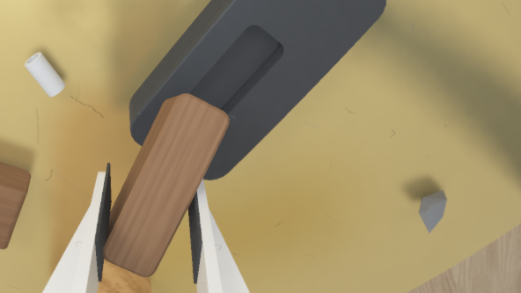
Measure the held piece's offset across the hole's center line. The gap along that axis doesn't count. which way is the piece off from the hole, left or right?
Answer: left
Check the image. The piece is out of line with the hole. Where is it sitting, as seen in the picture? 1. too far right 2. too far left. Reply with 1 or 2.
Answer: 2
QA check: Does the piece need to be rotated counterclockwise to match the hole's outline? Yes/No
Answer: No
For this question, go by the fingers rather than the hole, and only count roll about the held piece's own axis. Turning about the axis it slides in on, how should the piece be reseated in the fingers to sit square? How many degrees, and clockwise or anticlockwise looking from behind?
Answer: 24.7 degrees anticlockwise
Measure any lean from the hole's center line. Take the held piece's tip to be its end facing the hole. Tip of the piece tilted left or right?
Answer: Left
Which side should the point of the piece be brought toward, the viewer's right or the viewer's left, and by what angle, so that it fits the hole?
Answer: The viewer's right, 7.7°
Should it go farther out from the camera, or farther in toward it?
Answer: Farther in toward the camera, 16.3 mm.
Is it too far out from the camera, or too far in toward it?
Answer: Too far out from the camera, 16.3 mm.
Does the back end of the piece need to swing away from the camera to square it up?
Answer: Yes
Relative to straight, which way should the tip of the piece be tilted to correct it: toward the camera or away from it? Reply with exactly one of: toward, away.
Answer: toward
